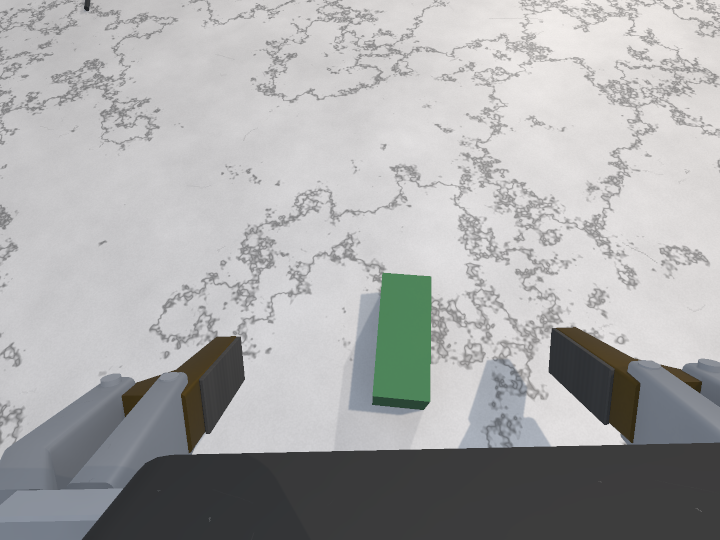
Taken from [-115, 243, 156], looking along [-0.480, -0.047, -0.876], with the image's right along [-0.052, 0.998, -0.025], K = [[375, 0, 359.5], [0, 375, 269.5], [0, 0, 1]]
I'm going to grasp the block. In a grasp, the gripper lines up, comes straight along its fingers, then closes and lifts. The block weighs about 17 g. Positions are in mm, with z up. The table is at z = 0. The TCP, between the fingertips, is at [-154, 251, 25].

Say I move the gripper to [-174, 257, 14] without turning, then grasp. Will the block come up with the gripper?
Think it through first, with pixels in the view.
Open fingertips: [276, 316] and [544, 309]
Their height above the table: 14 mm
Way in: clear.
The fingers overlap it by 13 mm from their tips.
Width at the pads: 21 mm
Once gripped, the pads press on it head-on.
Weight: about 17 g
Center of mass: [402, 339]
The pads can hold that.
Answer: Yes

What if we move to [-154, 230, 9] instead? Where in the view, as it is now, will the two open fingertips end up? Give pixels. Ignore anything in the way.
[205, 367] and [479, 360]

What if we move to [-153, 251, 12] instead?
[253, 368] and [534, 361]

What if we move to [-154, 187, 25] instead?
[70, 350] and [368, 342]

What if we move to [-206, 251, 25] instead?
[268, 234] and [525, 227]

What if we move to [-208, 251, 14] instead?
[275, 246] and [515, 239]

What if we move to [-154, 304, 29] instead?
[394, 362] and [715, 354]

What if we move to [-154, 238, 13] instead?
[221, 365] and [502, 358]
